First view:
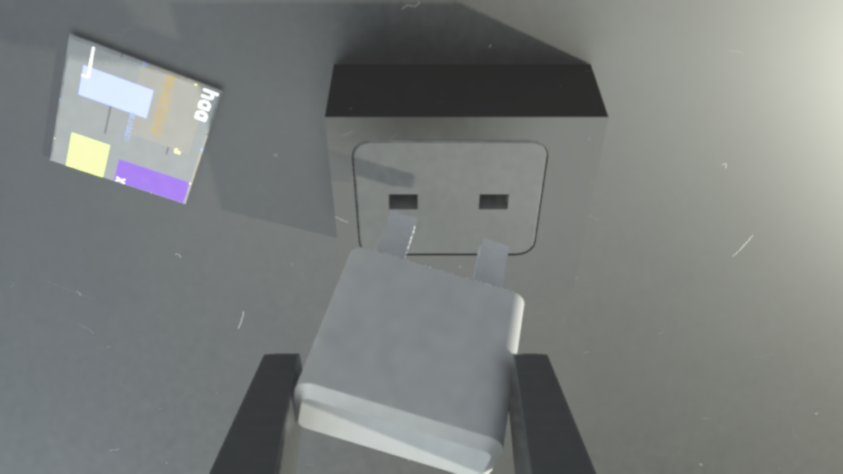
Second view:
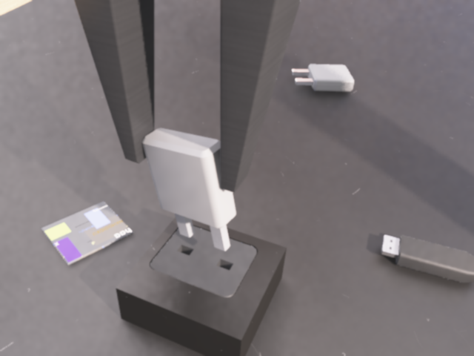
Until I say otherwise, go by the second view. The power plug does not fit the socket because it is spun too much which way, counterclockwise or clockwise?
clockwise
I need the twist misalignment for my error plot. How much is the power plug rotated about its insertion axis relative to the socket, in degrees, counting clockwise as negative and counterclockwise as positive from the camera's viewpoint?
-12°
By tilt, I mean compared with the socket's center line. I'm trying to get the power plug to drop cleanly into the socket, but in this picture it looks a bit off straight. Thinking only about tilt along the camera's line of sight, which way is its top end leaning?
Away from the camera
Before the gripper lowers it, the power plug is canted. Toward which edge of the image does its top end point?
Left
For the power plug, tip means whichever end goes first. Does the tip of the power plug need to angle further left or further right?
Further left
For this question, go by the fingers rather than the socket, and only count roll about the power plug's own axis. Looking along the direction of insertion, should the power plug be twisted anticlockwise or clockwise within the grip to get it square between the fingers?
anticlockwise
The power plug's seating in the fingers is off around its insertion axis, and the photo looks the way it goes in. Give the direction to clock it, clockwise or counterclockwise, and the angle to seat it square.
counterclockwise, 12°
